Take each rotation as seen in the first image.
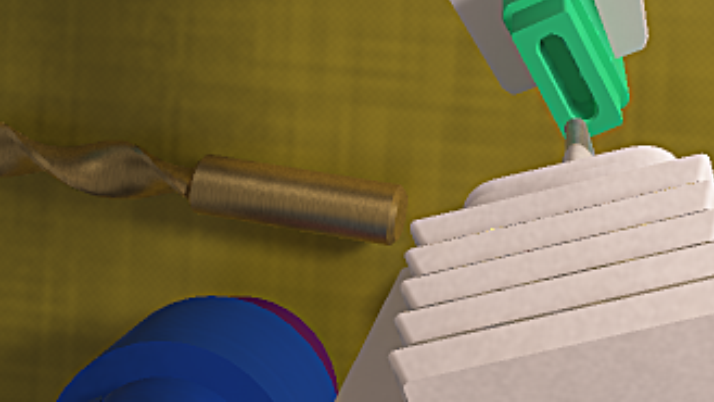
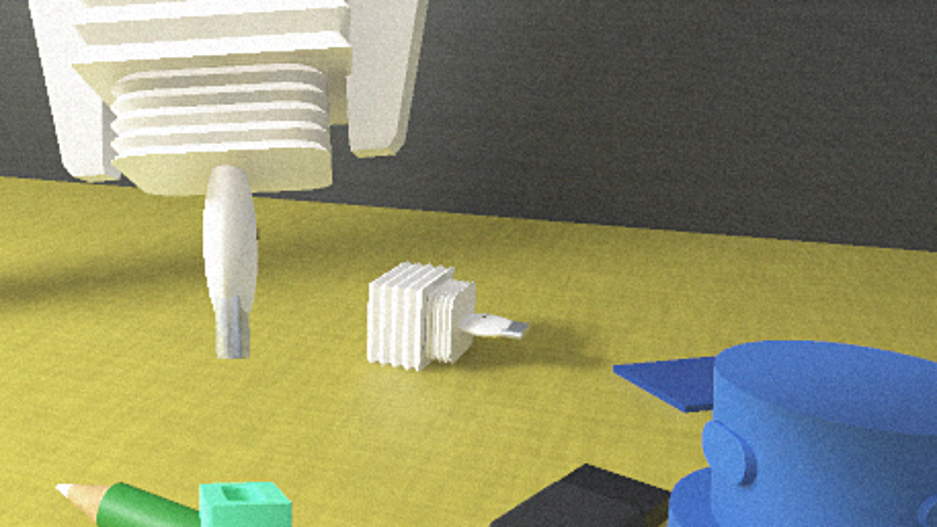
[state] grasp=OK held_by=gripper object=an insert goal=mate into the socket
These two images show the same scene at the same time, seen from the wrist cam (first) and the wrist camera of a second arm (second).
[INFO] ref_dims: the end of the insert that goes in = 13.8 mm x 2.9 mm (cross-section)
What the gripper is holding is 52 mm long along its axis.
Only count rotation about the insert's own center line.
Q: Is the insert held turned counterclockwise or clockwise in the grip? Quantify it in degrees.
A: 13 deg counterclockwise
